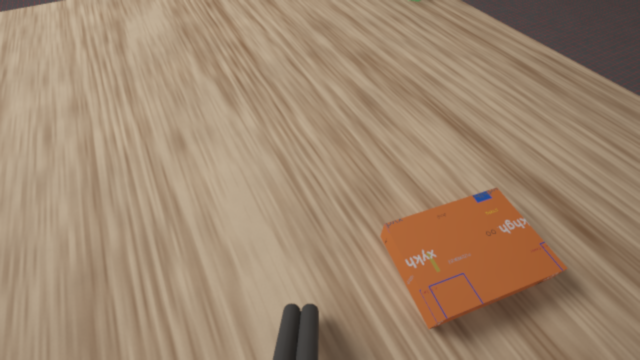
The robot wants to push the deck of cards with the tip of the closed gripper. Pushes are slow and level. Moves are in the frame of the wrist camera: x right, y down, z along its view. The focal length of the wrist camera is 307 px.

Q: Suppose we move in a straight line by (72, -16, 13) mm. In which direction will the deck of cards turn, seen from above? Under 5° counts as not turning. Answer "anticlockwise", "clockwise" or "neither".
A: neither
